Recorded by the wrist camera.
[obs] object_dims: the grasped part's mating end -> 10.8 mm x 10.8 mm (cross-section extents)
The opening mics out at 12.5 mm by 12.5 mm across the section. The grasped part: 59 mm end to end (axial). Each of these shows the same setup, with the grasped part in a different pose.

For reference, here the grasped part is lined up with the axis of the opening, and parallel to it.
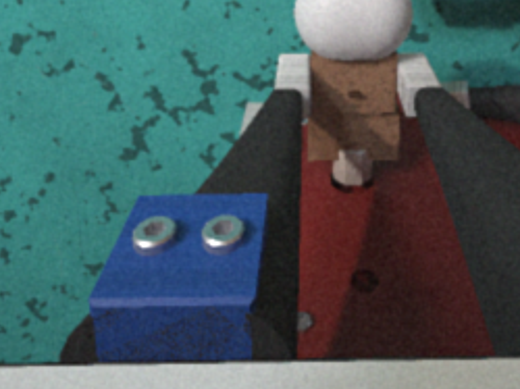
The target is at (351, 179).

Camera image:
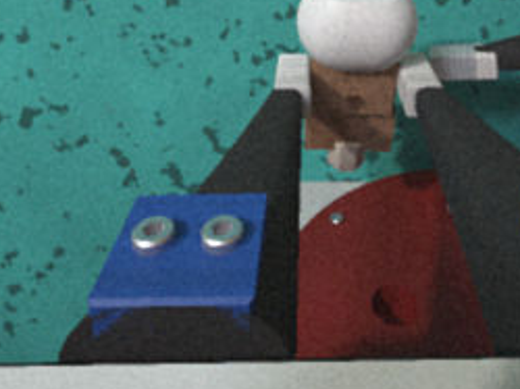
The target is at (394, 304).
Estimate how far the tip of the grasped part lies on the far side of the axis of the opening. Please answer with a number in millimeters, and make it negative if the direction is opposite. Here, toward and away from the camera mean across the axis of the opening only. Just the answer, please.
22

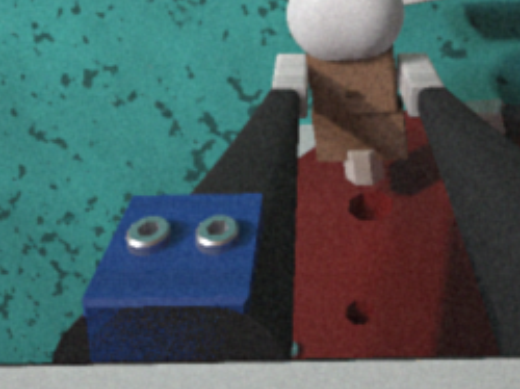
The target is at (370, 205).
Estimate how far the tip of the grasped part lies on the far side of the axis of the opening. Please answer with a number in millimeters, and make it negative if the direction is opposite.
0

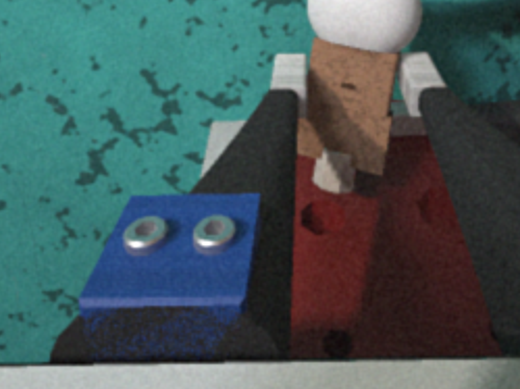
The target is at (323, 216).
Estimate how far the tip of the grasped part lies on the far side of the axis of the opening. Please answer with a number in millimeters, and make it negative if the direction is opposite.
2

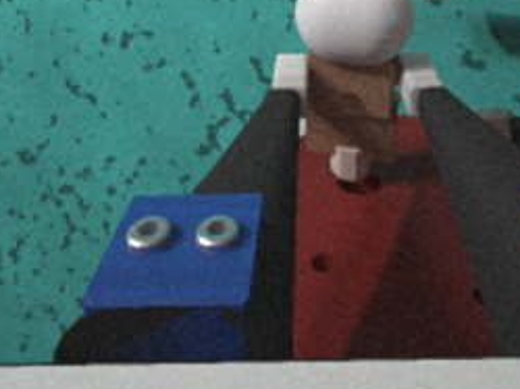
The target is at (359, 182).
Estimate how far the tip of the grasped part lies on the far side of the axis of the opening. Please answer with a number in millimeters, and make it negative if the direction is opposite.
1

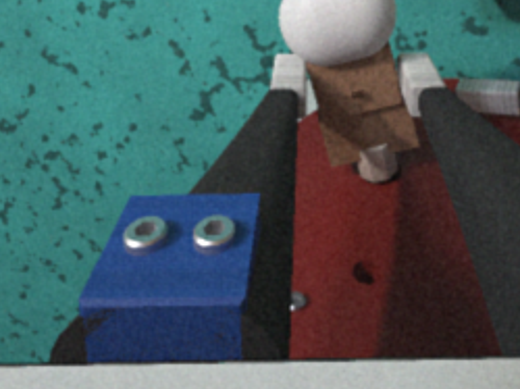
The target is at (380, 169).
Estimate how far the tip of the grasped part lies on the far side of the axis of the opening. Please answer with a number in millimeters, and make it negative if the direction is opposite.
-2
